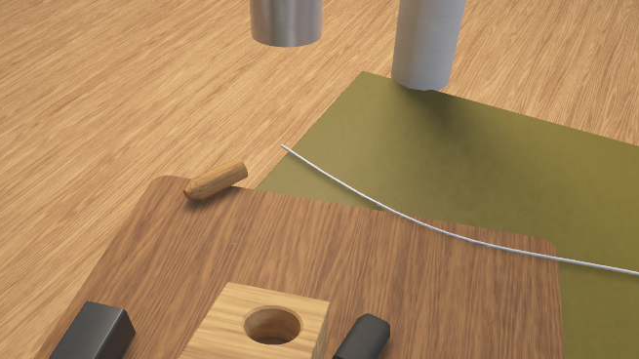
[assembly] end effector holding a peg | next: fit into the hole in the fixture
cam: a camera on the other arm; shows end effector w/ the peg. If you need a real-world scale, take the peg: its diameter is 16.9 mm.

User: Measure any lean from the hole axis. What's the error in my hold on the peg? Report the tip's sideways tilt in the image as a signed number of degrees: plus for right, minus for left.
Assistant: 3.4°
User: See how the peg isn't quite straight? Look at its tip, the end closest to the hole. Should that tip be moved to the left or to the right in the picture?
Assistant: Left
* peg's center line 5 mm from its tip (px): [286, 11]
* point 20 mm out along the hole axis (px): [274, 272]
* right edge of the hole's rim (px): [300, 325]
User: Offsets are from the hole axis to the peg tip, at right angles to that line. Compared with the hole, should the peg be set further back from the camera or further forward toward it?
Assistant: Further forward
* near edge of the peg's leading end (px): [286, 47]
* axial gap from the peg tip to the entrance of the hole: 86 mm
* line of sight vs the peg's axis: 70.6 degrees
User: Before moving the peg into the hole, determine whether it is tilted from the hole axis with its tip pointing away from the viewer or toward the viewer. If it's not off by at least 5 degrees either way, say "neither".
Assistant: away
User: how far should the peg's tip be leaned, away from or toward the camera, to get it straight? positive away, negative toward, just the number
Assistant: -9.7°
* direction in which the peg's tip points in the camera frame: [-0.01, 0.74, 0.68]
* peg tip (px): [286, 33]
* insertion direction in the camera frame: [-0.07, 0.84, 0.54]
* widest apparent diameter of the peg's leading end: 70 px
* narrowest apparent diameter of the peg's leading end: 25 px
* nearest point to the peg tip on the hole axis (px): [283, 36]
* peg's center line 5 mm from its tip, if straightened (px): [287, 10]
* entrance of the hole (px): [272, 324]
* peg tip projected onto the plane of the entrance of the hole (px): [274, 316]
